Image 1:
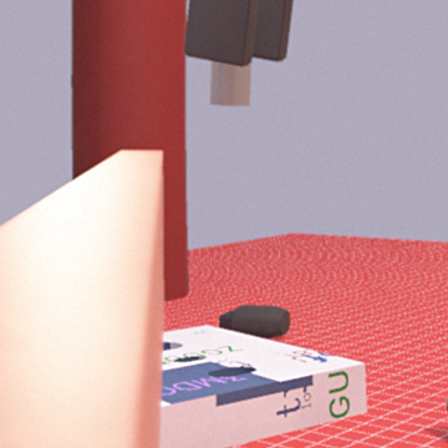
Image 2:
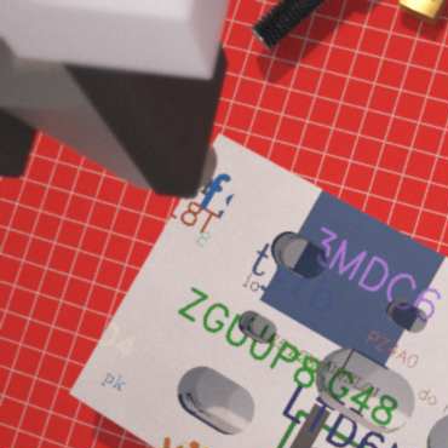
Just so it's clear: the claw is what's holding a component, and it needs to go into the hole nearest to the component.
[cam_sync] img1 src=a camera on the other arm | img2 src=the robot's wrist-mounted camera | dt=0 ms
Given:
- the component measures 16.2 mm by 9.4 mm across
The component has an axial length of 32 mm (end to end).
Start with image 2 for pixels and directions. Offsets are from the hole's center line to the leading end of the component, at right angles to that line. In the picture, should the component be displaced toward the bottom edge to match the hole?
Yes
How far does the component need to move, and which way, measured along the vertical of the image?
2.4 mm toward the bottom
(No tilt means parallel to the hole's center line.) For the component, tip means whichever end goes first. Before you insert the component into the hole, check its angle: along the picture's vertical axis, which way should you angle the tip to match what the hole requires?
Up
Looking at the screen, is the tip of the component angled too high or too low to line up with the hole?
Too low
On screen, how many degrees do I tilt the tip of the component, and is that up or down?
3°, up
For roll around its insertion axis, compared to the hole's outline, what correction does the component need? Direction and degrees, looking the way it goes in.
Clockwise 23°
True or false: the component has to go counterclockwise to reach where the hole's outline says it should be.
False.
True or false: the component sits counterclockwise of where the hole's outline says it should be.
True.
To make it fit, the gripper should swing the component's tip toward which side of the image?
Left
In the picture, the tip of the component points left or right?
right
